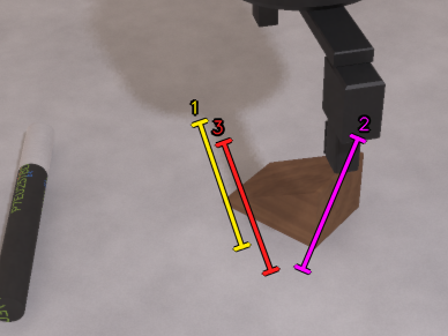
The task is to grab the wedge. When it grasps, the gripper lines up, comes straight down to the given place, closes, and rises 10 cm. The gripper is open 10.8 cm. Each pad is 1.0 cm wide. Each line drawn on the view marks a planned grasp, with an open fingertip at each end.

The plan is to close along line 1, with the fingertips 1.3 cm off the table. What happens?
The fingers miss it, and close on air.
